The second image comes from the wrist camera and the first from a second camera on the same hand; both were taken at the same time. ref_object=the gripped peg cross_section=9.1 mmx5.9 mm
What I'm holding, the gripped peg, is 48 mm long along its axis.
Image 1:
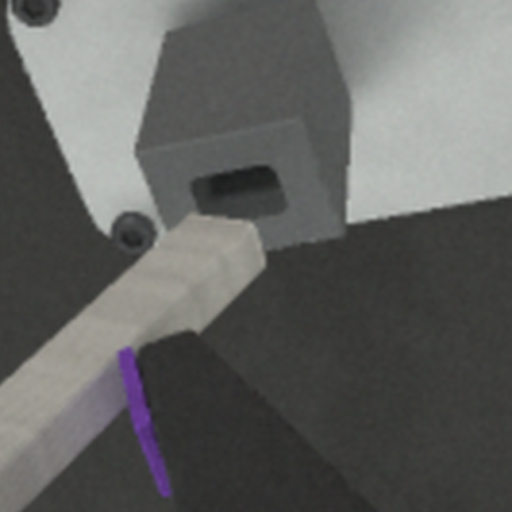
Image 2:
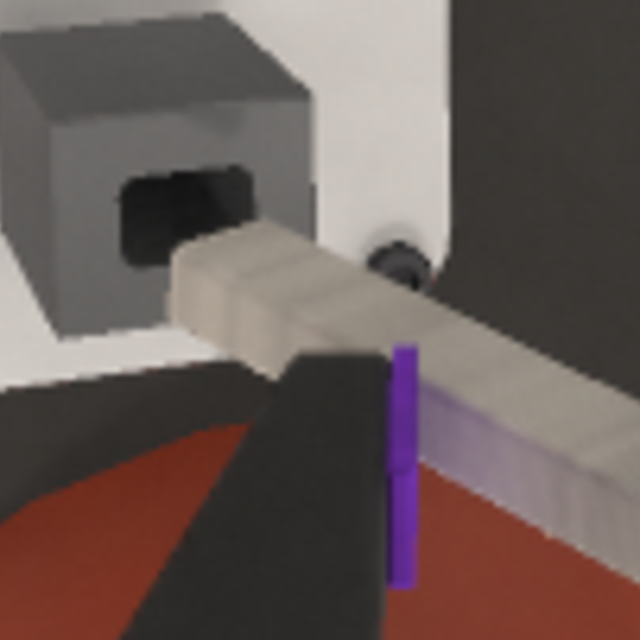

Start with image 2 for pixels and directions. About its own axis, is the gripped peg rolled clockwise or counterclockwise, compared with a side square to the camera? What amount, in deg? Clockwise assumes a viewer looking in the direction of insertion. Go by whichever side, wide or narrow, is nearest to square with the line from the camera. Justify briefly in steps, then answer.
Across its tip, its midline runs from (219, 310) to (223, 231)
Square to the camera, that would run from (201, 310) to (241, 232)
So it's rolled about 34° counterclockwise
So: 34° counterclockwise
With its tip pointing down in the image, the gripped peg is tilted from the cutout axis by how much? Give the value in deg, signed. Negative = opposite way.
-6
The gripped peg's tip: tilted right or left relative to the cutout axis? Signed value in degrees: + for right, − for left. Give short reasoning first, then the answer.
Tip at (221, 271)
30 mm back along its center line: (537, 436)
If it were straight, that would be at (343, 432)
The difference has a component of 212.8 px right
At about 16.12 px/mm, that's 212.8 / 16.12 = 13.2 mm
Its rear end leans asin(13.2 / 30) = 26° that way, so its tip points left
So: -26
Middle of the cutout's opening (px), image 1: (238, 195)
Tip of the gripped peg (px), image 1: (226, 241)
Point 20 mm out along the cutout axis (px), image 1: (220, 309)
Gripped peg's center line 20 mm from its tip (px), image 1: (116, 345)
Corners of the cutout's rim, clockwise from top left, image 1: (185, 179), (272, 162), (291, 212), (205, 228)
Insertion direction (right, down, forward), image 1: [0.25, -0.47, 0.84]
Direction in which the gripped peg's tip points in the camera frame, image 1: [0.66, -0.42, 0.62]
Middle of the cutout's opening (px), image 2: (188, 216)
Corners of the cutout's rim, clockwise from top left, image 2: (117, 178), (253, 163), (256, 254), (121, 271)
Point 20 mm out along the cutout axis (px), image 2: (256, 305)
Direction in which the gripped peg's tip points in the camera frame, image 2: [-0.71, -0.19, 0.68]
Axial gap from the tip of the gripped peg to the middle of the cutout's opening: 9.7 mm
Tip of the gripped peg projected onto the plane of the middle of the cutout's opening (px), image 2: (189, 229)
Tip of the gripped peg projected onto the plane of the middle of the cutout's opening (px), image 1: (234, 189)
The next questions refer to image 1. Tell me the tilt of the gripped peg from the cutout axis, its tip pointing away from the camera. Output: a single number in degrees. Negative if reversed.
-5
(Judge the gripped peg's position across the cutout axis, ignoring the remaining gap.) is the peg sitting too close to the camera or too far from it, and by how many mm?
too close to the camera, 0.8 mm
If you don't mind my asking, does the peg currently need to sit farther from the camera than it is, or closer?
farther
